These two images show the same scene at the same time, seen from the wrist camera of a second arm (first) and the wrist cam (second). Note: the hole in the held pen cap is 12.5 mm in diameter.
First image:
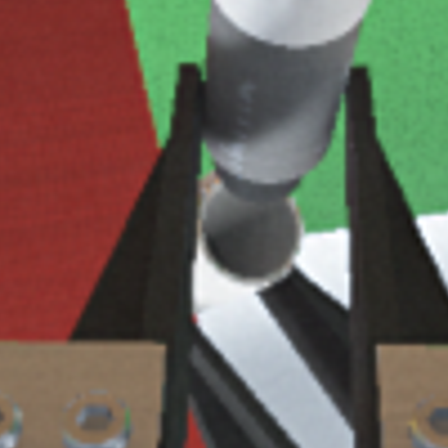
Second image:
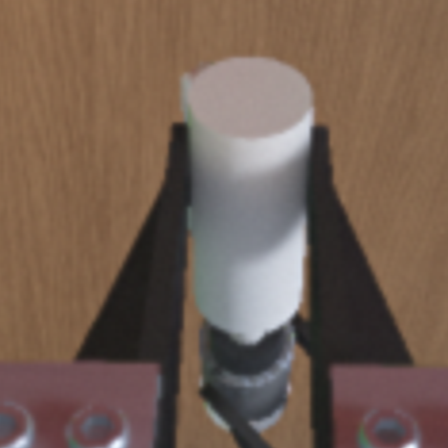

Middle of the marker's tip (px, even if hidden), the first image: (255, 184)
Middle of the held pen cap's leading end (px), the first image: (250, 228)
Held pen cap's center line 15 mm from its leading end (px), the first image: (213, 248)
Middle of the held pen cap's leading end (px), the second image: (247, 293)
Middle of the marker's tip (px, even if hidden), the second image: (247, 313)
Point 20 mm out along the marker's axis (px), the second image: (248, 268)
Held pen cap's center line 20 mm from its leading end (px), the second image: (249, 189)
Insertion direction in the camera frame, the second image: [-0.04, 0.42, 0.91]
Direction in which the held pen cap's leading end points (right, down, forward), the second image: [-0.03, 0.73, 0.68]
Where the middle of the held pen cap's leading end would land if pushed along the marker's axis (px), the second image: (247, 315)
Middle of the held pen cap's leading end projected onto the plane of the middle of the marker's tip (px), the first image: (257, 186)
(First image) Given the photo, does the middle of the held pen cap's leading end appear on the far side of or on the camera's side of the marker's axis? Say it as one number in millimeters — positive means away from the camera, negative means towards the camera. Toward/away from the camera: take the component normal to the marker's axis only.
-0.2
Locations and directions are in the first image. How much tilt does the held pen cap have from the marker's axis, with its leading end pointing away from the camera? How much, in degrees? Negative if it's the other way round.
-14
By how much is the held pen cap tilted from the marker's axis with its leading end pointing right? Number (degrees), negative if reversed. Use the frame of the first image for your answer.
+17
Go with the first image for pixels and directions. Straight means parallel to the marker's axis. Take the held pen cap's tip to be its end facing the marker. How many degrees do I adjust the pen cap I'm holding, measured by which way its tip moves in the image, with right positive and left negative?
-17°
